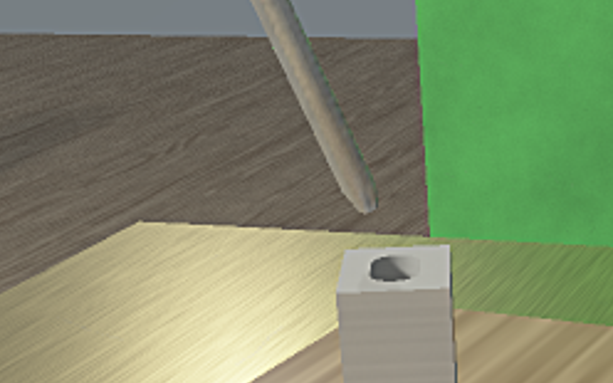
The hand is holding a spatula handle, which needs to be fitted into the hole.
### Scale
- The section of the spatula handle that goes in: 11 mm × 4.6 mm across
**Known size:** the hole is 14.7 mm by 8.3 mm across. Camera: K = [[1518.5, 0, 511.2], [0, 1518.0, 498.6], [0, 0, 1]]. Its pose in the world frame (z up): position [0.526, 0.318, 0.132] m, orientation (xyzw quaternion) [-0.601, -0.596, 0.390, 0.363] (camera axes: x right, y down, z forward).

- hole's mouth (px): (395, 267)
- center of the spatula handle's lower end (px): (368, 208)
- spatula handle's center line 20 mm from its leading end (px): (317, 99)
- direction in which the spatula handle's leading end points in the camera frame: [0.39, 0.83, 0.39]
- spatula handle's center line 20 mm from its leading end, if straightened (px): (359, 90)
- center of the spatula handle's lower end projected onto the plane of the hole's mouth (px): (371, 249)
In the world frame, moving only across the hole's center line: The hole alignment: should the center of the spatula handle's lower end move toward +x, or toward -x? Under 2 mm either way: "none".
+x
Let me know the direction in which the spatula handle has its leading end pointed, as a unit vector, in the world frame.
[0.01, 0.36, -0.93]
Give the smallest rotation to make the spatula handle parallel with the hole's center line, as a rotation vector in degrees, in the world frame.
[-21, 1, 0]
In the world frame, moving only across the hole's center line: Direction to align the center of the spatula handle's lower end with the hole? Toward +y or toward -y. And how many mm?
+y, 5.0 mm
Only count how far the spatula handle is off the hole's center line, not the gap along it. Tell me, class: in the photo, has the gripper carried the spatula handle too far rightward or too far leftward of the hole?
It has carried it too far leftward.
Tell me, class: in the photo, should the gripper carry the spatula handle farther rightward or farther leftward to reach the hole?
It should carry it farther rightward.
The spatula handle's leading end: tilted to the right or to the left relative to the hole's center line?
right
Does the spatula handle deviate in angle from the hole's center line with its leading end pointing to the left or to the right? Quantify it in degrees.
right, 21 deg
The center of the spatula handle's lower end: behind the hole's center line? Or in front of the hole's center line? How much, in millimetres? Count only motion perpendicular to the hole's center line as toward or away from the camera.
behind, 11.8 mm
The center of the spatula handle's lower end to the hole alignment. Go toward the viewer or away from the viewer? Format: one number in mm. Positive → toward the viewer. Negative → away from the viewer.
11.8
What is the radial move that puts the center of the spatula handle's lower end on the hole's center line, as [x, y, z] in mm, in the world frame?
[11.3, 5.0, 0.0]
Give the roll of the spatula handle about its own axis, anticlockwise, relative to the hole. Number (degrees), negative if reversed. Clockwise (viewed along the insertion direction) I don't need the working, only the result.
20
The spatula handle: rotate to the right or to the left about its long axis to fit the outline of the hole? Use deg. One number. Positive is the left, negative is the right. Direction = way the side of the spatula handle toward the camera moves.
20
